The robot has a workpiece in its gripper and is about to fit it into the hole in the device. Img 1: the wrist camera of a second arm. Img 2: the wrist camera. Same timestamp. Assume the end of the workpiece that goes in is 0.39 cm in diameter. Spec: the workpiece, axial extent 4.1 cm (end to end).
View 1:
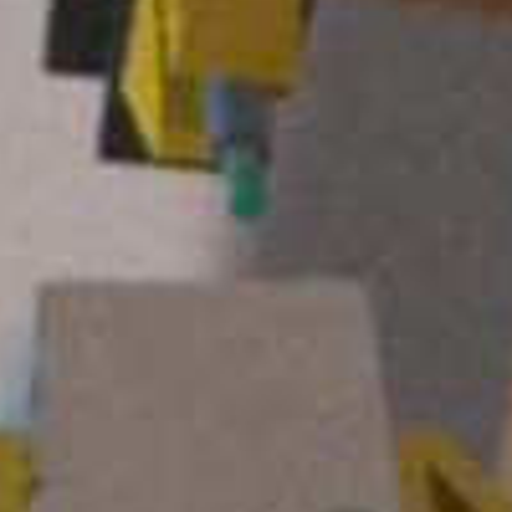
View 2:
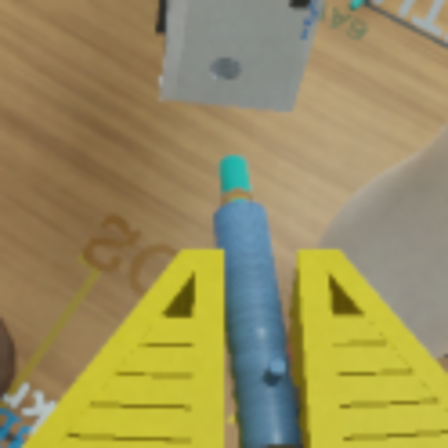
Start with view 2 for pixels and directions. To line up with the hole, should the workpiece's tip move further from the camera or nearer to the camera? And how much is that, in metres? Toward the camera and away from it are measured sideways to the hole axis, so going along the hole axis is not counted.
nearer, 0.0016 m
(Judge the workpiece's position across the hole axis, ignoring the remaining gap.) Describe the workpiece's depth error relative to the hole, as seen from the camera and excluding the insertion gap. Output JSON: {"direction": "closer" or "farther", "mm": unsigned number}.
{"direction": "farther", "mm": 1.6}
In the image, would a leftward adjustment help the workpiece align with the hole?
Yes
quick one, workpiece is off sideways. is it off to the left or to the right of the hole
to the right
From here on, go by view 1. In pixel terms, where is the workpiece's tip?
[247, 209]
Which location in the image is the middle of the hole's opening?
[241, 330]
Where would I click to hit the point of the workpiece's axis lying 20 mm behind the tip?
[233, 97]
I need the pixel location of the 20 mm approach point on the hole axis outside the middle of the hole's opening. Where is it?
[232, 178]
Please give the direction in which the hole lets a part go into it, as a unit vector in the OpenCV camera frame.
[0.00, 0.63, -0.78]
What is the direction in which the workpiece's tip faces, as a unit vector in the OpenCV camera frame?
[0.02, 0.55, -0.83]
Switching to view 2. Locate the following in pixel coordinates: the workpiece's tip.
[232, 163]
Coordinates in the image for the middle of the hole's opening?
[226, 68]
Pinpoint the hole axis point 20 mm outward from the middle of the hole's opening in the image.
[225, 175]
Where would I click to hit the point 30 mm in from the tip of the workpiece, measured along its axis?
[259, 365]
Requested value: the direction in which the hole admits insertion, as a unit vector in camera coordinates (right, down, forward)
[-0.02, -0.65, 0.76]
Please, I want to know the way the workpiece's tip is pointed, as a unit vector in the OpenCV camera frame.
[-0.12, -0.65, 0.75]
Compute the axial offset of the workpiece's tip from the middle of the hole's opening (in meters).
0.0167 m
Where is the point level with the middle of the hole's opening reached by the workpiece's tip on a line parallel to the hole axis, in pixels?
[232, 76]
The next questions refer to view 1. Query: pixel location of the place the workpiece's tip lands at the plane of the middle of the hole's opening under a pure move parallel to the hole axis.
[257, 337]
